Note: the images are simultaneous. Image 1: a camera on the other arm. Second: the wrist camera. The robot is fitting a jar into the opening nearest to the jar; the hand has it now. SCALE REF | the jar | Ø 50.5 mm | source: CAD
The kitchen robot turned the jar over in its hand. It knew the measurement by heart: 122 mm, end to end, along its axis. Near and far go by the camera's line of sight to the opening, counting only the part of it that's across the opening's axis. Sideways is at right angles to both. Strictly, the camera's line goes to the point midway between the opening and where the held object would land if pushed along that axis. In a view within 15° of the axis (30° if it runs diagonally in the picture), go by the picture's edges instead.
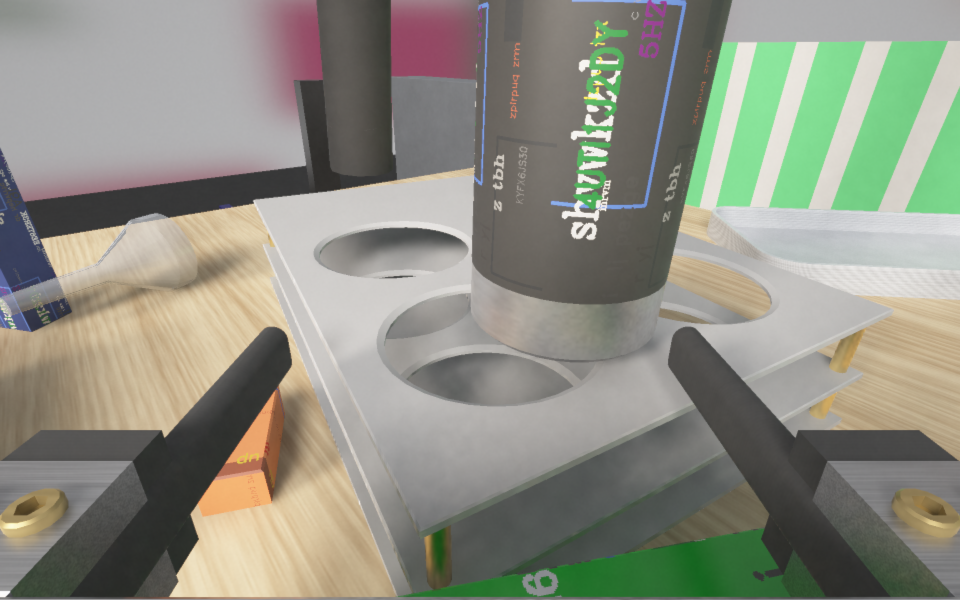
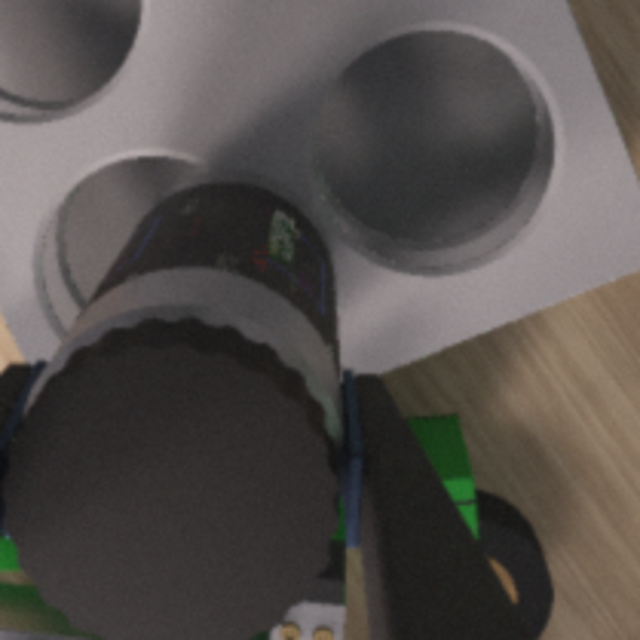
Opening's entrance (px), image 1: [491, 331]
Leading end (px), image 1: [560, 315]
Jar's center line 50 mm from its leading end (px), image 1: [583, 126]
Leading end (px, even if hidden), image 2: [231, 268]
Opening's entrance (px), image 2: [155, 271]
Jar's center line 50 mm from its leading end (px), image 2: [213, 335]
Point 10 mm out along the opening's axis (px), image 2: [149, 282]
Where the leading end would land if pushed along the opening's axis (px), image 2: [232, 264]
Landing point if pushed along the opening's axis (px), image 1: [558, 325]

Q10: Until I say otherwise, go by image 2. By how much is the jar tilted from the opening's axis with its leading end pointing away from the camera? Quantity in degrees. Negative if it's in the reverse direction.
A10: 1

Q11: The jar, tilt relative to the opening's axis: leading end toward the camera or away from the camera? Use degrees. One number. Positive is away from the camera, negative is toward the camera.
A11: 1

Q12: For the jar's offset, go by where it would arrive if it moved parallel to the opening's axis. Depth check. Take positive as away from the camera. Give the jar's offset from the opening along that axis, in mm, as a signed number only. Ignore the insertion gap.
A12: -9.7

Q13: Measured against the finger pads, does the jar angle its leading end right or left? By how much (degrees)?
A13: Right, 2°

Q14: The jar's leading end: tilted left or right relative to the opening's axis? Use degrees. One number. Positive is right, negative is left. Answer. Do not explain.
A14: -1
